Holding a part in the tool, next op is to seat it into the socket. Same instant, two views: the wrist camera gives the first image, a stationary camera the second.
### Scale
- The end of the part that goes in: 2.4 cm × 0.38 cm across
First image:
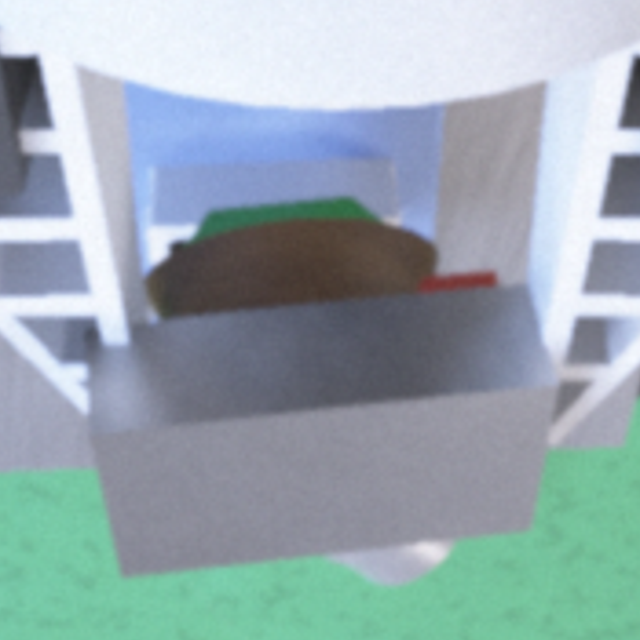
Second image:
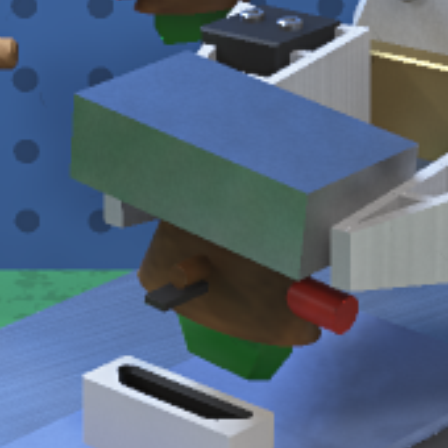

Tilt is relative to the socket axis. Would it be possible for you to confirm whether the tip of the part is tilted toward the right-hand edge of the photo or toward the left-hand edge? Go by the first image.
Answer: It is tilted toward the left-hand edge.
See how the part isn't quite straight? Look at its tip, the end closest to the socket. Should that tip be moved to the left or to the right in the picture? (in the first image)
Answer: Right
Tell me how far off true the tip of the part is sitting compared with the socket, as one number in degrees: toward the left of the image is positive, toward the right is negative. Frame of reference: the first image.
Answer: 5°
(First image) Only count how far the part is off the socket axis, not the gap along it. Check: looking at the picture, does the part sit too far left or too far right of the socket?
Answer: Too far right
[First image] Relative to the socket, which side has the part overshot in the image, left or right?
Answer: Right
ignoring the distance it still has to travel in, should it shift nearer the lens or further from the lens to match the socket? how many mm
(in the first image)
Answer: further from the lens, 9.6 mm
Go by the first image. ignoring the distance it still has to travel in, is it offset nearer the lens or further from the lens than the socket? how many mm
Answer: nearer the lens, 9.6 mm
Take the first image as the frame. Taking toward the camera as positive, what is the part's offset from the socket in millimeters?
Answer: 9.6 mm
